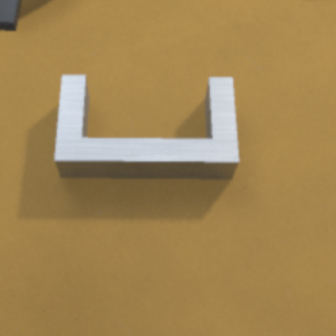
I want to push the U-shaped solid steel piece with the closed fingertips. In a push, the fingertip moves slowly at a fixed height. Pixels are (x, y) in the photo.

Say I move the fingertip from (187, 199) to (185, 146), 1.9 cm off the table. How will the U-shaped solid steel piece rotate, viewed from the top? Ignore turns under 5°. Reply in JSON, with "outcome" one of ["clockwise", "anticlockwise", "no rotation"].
{"outcome": "anticlockwise"}
